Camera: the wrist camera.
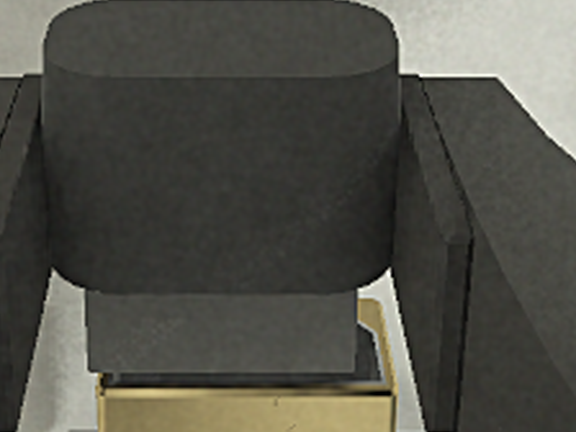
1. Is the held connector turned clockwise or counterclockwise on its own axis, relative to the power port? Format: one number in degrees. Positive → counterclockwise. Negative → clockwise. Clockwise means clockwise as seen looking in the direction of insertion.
0

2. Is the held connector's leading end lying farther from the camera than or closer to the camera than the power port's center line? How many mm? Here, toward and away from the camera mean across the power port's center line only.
0.6 mm closer

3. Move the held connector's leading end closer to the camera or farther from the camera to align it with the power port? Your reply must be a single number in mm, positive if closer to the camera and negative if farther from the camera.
-0.6

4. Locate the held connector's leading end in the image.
(221,335)

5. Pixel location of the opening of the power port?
(246,341)

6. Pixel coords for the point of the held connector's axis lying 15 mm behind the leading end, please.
(221,185)

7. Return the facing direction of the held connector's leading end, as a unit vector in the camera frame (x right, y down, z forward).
[0.00, 0.93, 0.37]

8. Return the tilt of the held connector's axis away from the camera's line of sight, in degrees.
54

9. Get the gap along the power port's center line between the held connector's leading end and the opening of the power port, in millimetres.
1.1

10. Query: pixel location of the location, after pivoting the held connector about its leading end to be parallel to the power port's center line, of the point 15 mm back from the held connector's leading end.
(221,185)

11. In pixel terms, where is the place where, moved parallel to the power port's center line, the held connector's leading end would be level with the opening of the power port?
(221,345)
